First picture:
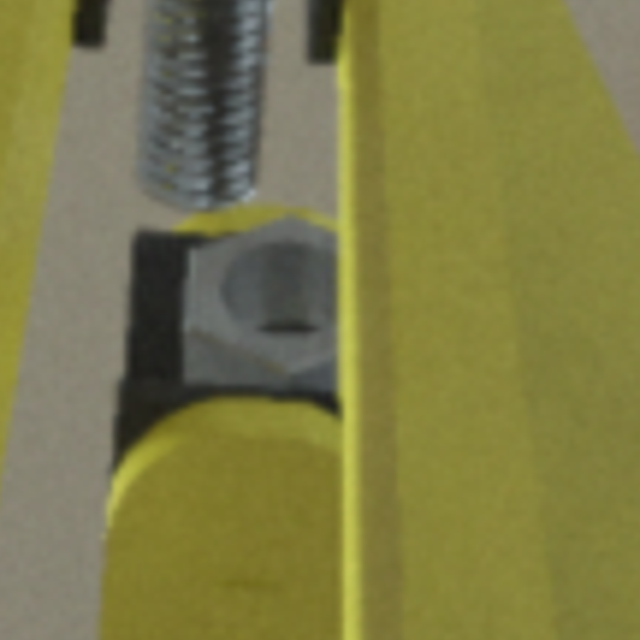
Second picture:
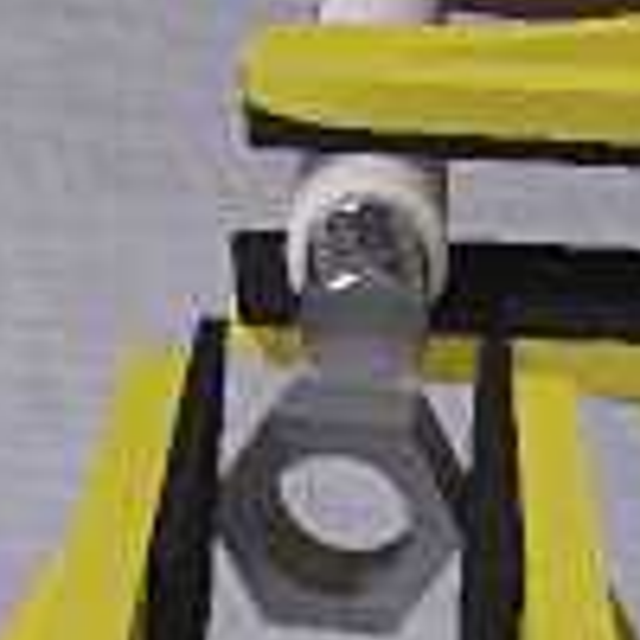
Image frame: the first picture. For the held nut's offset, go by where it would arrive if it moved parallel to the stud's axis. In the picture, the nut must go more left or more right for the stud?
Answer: More left
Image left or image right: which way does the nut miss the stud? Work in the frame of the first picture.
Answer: Image right
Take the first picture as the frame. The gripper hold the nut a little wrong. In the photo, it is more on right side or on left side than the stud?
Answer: Right side
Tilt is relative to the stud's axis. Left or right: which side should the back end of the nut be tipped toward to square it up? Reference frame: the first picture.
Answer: Left
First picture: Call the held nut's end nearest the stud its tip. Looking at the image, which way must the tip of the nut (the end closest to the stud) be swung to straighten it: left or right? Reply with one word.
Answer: right
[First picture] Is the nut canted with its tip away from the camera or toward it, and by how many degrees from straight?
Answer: Tip toward the camera, 7°
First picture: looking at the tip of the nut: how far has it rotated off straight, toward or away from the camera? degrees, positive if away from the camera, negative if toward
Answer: -7°
